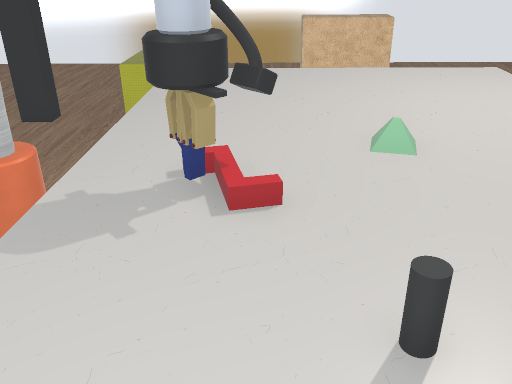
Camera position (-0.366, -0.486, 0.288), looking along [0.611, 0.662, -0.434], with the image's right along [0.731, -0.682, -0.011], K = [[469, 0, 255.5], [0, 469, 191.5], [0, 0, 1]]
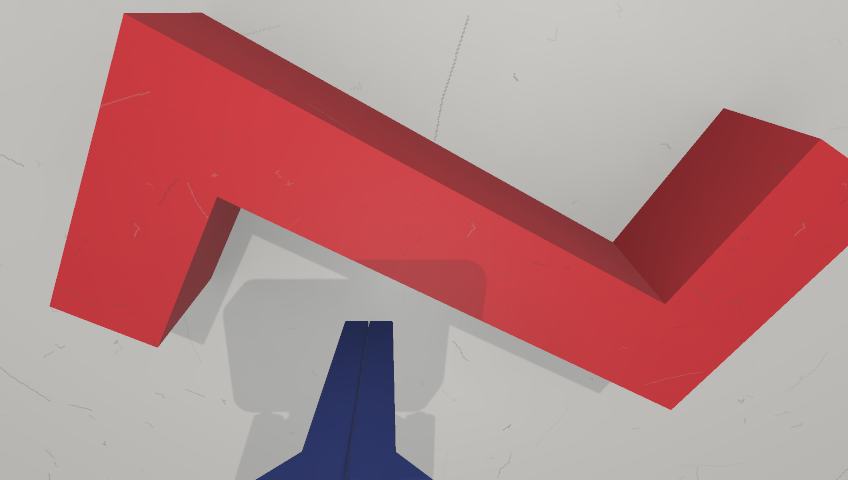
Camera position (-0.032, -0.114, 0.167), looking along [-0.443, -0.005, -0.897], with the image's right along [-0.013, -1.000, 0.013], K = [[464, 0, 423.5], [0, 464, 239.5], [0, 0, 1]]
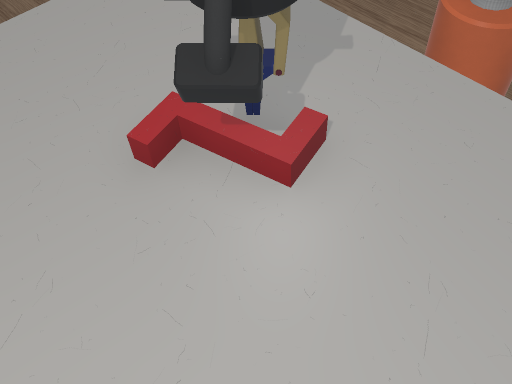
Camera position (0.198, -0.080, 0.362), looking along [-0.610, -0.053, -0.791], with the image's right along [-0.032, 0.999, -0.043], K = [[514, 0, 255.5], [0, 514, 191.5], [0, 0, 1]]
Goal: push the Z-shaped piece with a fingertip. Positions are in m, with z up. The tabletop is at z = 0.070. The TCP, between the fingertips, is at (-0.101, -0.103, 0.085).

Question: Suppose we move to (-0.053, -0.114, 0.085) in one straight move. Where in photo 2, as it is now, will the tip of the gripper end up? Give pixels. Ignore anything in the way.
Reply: (415, 144)

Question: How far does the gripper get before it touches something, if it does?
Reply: About 0.016 m

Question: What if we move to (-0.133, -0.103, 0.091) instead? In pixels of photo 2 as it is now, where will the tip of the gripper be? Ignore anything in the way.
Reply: (376, 475)
